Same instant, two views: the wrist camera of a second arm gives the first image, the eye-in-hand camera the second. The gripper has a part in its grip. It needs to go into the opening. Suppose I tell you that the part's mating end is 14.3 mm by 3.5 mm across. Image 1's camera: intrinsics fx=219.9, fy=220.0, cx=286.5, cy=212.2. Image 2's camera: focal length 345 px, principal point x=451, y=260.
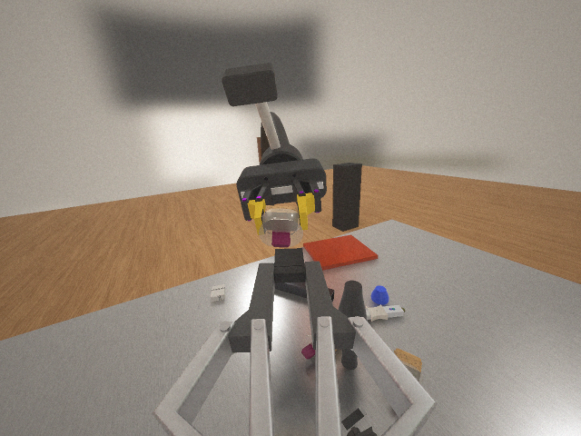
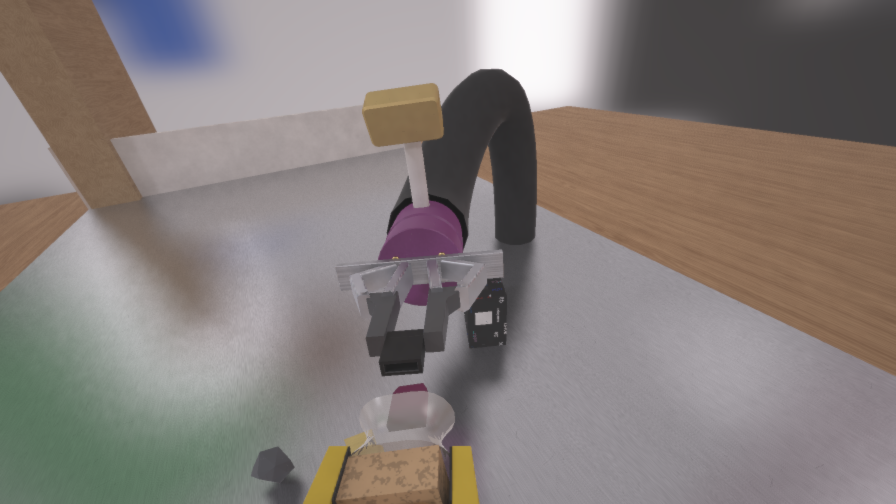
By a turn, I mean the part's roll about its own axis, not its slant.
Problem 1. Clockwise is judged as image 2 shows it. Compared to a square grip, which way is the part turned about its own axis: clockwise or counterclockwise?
counterclockwise
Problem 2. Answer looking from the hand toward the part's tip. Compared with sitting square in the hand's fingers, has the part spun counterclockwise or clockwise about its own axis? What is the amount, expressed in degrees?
counterclockwise, 10 deg
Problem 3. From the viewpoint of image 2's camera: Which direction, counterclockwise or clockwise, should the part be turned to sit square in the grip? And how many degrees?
clockwise, 10 deg
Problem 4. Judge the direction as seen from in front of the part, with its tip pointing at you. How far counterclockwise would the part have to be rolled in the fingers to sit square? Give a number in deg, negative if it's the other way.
10
